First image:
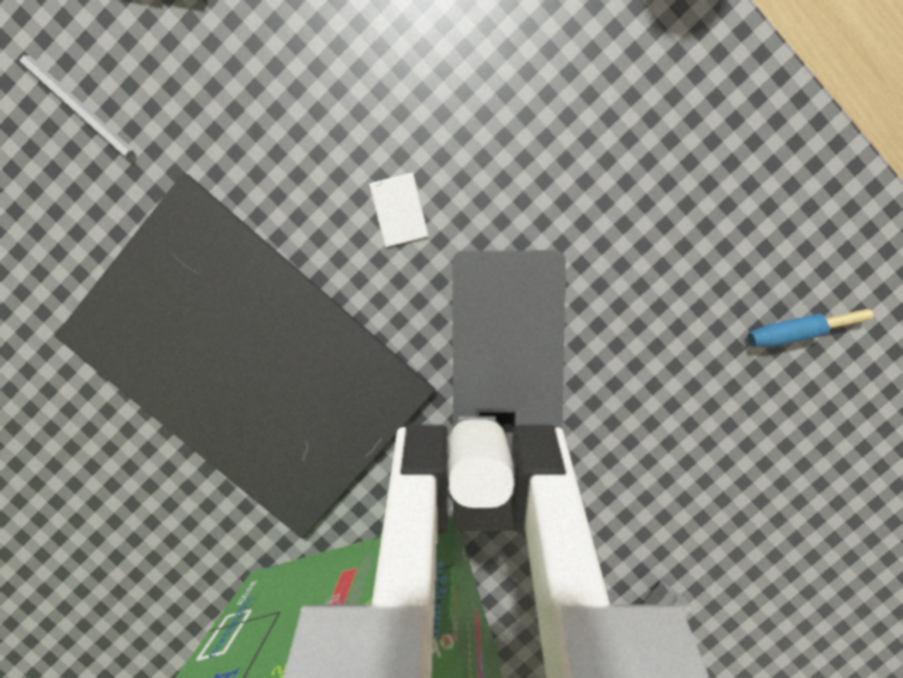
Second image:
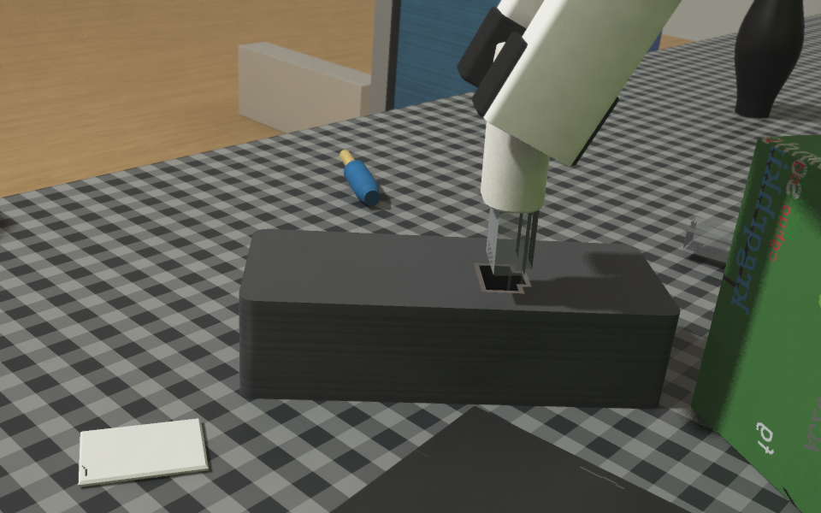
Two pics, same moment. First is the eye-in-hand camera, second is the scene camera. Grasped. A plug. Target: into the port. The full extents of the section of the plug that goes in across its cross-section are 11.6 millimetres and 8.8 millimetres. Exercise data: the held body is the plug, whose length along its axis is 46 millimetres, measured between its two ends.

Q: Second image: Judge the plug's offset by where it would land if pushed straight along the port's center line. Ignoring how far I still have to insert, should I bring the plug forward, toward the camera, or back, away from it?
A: I should bring it back.
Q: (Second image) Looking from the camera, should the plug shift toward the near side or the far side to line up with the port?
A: Far side
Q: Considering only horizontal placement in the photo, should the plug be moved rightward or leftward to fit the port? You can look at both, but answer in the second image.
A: It should be moved leftward.
